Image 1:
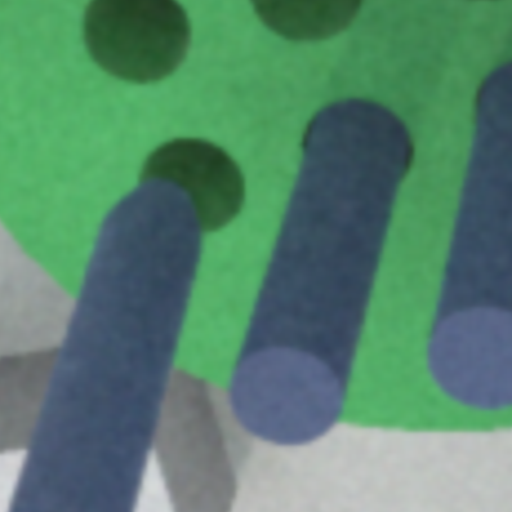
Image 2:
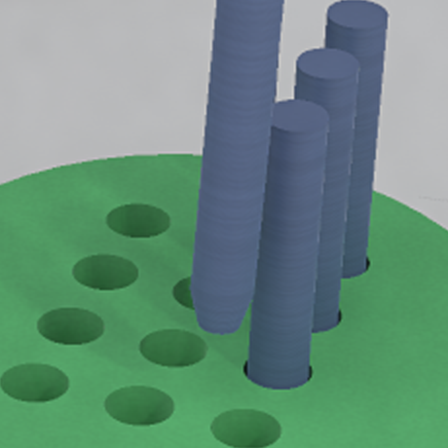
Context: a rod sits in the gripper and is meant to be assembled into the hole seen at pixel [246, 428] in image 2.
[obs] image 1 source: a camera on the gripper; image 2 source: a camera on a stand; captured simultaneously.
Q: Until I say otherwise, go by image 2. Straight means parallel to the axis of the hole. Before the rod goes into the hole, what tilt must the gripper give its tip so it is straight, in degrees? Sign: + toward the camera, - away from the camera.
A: -2°
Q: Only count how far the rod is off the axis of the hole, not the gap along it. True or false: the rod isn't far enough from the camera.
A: False
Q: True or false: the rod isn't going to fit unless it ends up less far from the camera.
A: True
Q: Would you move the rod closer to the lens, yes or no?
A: Yes
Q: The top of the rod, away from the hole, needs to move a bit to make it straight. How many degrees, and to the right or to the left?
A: 2° to the left
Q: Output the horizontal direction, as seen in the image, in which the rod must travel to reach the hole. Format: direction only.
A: right
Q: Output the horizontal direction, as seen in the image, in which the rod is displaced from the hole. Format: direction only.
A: left
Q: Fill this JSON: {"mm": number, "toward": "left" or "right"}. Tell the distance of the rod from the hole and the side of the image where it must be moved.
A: {"mm": 4.5, "toward": "right"}
